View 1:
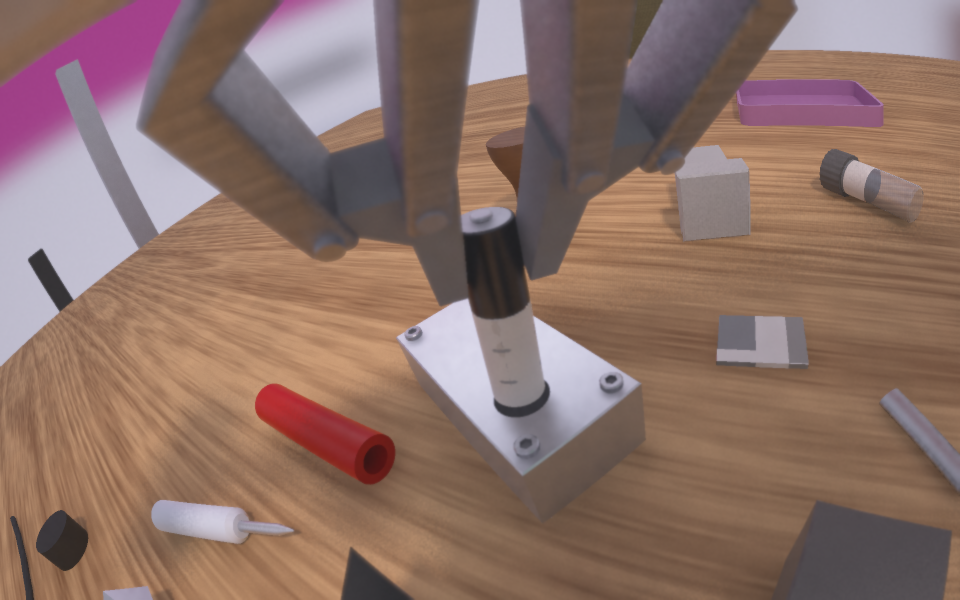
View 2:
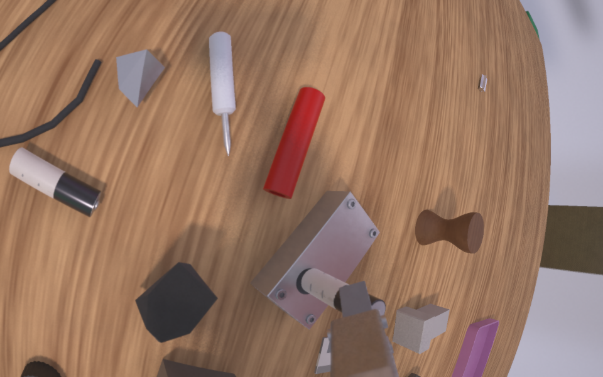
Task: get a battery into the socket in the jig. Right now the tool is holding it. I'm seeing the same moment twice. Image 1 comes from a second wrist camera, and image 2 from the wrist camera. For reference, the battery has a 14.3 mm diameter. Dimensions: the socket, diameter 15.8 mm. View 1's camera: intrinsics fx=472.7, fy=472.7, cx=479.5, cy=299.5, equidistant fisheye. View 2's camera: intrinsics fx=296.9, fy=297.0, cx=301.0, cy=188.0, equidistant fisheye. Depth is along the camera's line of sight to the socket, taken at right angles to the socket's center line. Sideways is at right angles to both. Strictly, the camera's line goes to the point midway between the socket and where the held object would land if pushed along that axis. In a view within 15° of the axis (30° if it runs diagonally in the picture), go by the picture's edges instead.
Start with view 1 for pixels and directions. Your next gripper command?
Swing the battery's rear end 5° to the left, pivoting on its tip. Move the battery 2.0 mm toward the viewer. Then slide it straight in.
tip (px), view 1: (518, 388)
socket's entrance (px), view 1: (521, 395)
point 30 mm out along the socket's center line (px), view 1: (491, 307)
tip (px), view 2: (311, 279)
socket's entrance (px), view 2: (308, 281)
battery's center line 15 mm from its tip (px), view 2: (327, 289)
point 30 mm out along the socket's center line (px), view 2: (341, 297)
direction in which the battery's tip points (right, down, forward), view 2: [-0.56, -0.09, 0.83]
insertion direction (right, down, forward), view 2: [-0.53, -0.01, 0.85]
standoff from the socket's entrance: 0.7 mm
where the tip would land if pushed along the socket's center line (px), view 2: (310, 279)
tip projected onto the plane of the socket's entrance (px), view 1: (519, 390)
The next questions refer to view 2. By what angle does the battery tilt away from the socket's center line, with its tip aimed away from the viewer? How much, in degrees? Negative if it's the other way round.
-4
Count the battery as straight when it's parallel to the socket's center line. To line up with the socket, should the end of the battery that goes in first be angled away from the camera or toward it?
away
